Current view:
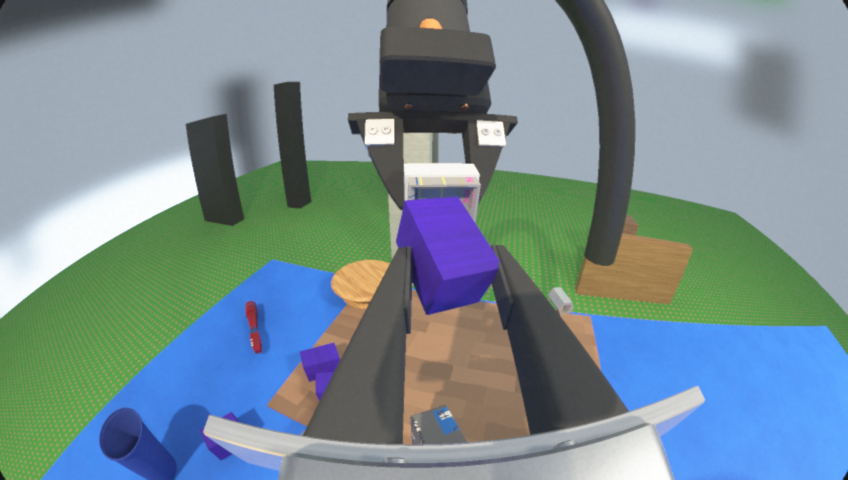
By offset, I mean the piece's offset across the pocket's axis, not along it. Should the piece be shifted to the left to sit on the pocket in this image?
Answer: No
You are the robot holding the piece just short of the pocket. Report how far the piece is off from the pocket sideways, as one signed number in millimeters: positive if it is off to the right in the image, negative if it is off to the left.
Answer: -9 mm
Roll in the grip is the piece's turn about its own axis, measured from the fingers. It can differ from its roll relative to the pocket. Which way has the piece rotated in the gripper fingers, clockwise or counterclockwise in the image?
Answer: Clockwise
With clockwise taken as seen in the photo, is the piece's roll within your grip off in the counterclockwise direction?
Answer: No
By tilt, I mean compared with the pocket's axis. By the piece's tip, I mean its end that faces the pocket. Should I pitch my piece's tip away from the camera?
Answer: Yes.
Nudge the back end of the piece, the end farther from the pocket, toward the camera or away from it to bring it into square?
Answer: Toward the camera
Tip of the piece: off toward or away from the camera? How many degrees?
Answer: Toward, 16°
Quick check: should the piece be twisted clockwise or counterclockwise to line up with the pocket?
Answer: counterclockwise
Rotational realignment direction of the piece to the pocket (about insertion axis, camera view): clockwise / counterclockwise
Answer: counterclockwise
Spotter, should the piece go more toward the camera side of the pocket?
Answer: No
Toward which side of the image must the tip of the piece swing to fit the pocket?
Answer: Right
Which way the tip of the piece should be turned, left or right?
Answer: It should be turned to the right.
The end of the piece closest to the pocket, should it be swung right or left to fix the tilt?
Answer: It should be swung right.
